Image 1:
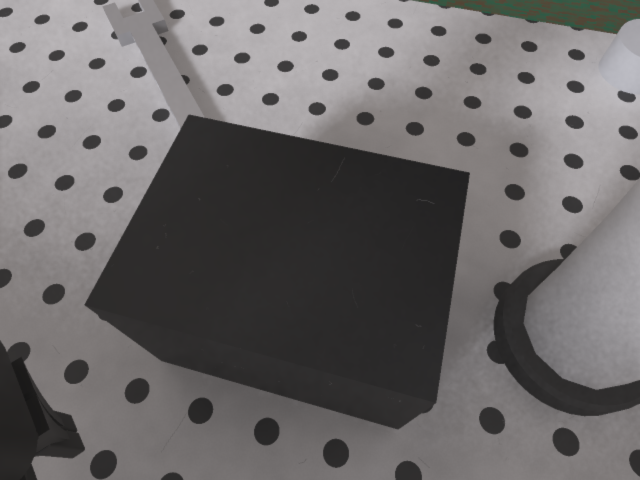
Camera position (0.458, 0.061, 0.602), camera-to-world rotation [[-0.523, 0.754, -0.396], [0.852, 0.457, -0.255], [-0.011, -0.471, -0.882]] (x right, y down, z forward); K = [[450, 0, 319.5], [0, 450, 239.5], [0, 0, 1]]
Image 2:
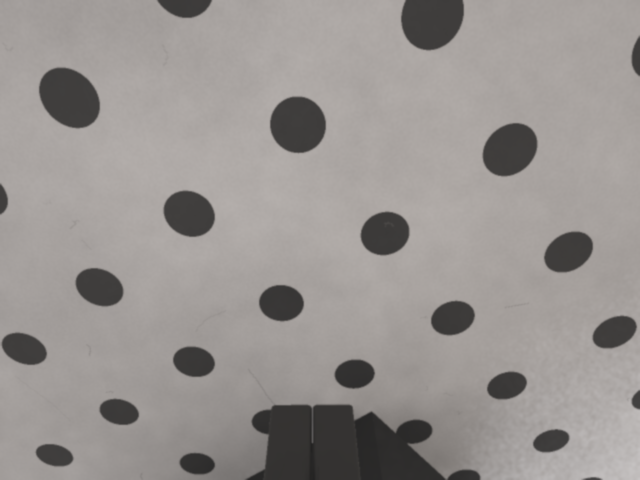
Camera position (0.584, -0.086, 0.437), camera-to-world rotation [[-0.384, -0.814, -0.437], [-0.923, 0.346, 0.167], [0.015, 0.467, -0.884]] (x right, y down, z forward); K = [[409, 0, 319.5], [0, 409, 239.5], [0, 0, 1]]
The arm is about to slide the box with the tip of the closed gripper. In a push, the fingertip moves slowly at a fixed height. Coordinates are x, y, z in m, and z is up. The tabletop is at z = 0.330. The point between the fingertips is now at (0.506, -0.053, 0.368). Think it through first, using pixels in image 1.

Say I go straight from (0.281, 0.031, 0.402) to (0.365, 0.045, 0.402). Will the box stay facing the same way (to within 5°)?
Center of mass: (297, 277)
Path: (444, 145) to (398, 275)
Looking along the push, its line passes 0.050 m left of the center of mass.
Pushing on the left turns it clockwise.
Answer: No
